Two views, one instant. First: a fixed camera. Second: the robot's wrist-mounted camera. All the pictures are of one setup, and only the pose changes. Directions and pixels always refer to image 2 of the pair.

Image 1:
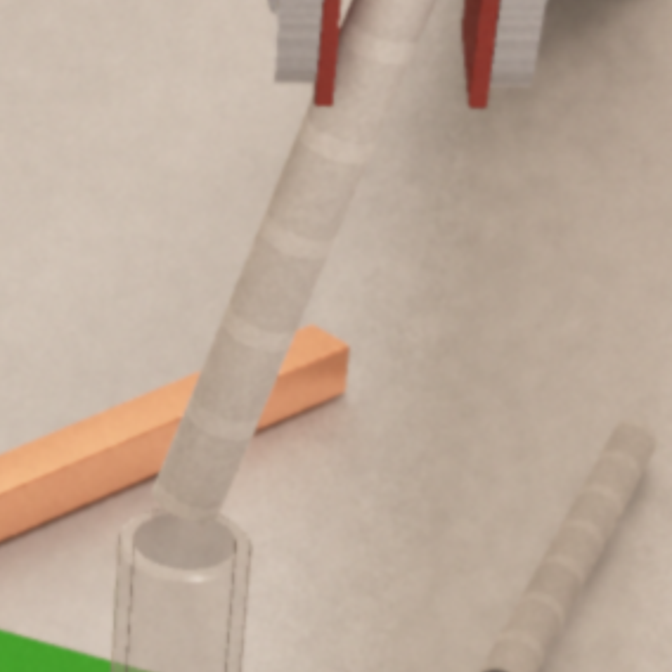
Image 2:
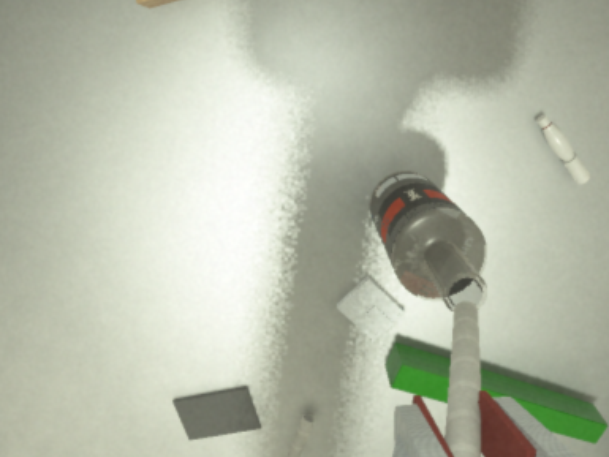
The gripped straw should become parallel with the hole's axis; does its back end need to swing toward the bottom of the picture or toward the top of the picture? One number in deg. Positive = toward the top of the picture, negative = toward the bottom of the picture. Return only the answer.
0
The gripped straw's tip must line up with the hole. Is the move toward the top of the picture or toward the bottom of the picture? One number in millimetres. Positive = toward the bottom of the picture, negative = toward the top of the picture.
-5

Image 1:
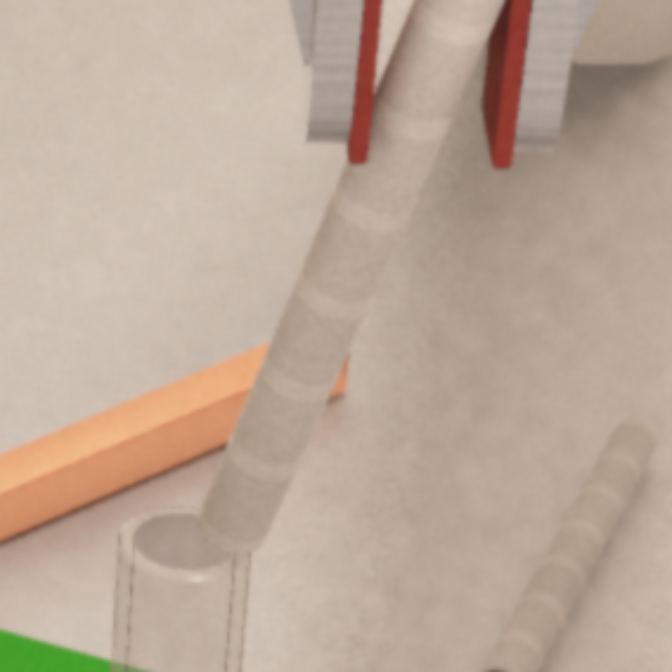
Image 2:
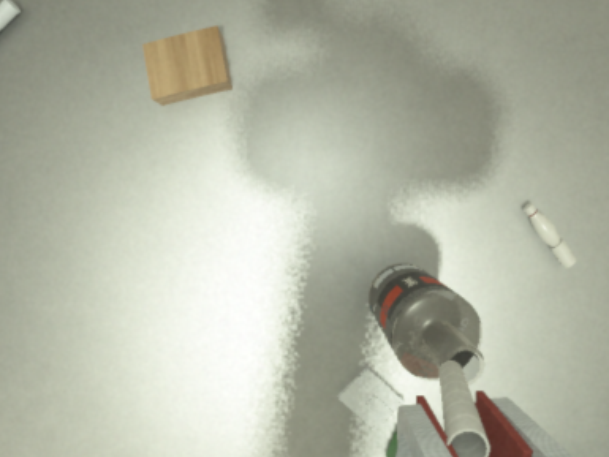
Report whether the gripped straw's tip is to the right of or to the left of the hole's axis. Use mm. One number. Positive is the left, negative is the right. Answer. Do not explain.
+5
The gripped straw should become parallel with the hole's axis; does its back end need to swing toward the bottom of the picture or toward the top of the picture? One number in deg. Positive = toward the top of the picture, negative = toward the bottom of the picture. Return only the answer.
-10
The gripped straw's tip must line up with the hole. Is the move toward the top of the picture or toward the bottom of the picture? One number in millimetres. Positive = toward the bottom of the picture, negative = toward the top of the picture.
-1

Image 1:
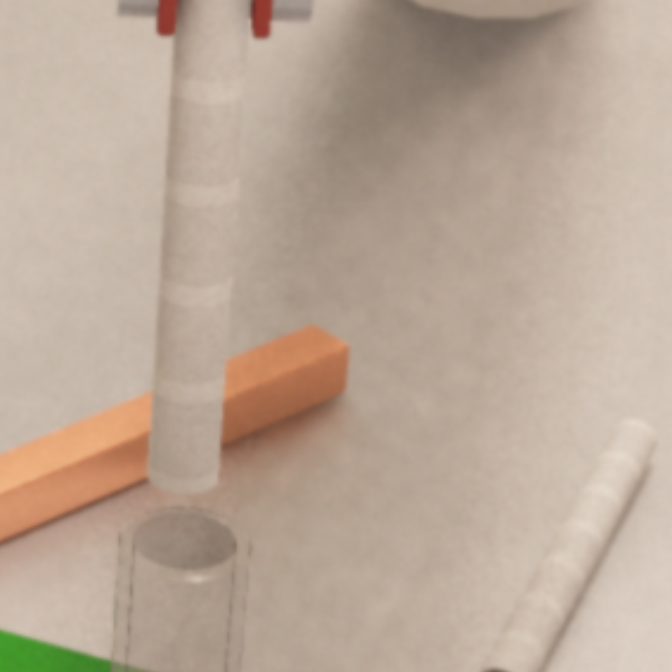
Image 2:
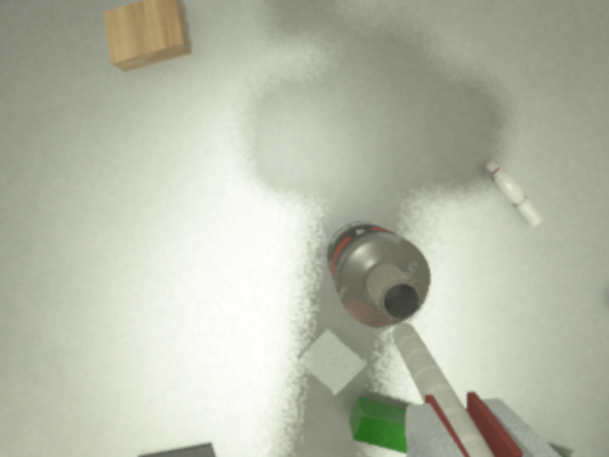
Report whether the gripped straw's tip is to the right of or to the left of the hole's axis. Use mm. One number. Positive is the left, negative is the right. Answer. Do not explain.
-1
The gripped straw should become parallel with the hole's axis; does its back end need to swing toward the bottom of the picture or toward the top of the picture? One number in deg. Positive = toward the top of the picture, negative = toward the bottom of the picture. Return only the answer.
+3
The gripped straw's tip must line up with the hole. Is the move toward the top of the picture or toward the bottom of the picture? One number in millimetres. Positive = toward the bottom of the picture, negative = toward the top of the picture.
-10
